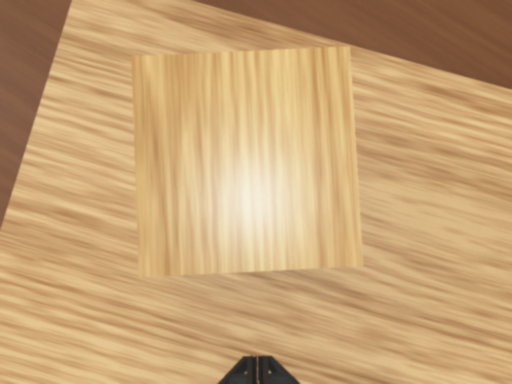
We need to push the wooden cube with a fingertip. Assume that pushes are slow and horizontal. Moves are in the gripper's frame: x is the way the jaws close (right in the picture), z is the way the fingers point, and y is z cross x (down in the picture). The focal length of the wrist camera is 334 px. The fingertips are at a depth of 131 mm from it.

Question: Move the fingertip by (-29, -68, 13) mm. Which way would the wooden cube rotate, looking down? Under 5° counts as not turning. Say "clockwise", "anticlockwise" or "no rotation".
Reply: clockwise

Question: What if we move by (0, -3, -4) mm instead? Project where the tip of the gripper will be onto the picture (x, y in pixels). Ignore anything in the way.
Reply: (257, 361)
